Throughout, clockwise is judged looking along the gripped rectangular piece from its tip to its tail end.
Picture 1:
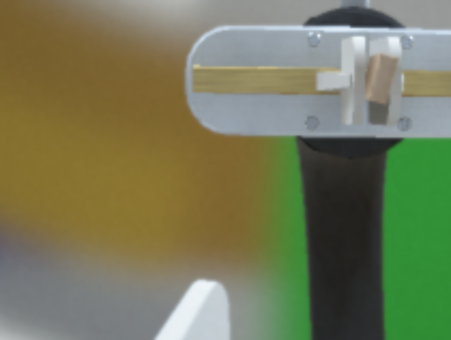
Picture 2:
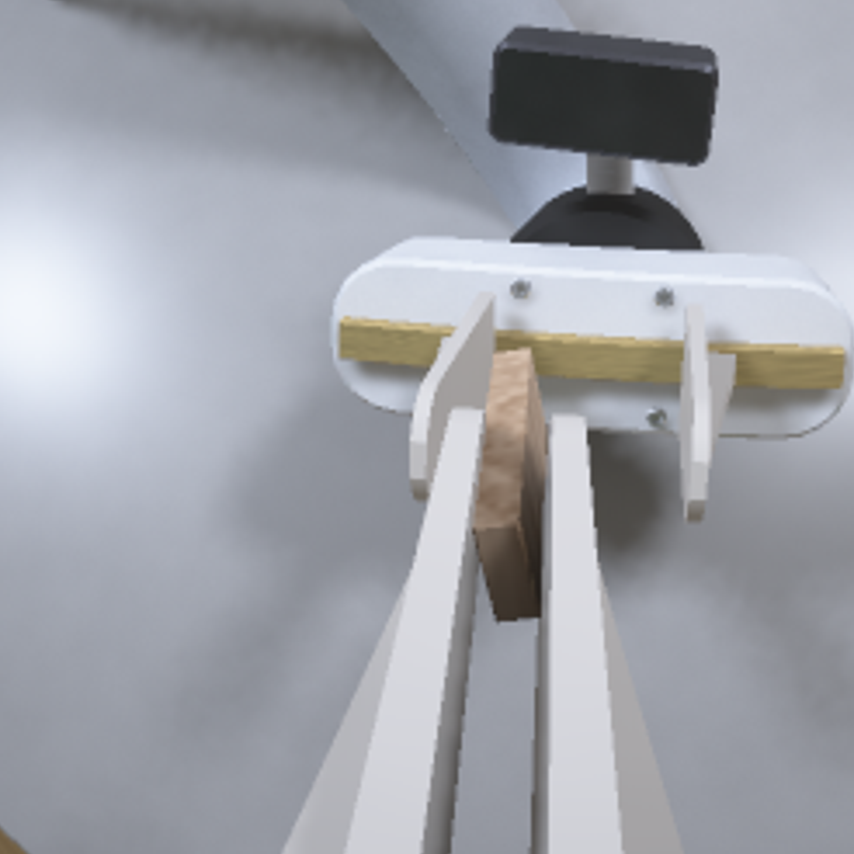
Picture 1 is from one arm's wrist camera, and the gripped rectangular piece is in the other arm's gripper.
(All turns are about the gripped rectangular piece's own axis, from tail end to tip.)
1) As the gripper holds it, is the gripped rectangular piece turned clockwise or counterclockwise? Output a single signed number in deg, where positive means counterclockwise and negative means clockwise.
-13

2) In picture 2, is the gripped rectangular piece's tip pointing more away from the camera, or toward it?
away
